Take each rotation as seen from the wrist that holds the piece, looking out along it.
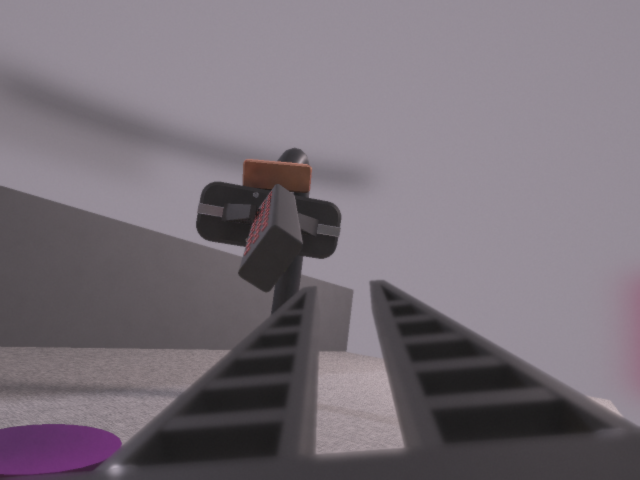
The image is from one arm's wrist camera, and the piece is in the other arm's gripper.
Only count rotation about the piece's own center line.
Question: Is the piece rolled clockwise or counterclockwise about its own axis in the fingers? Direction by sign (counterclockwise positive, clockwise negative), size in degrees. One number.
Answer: 25
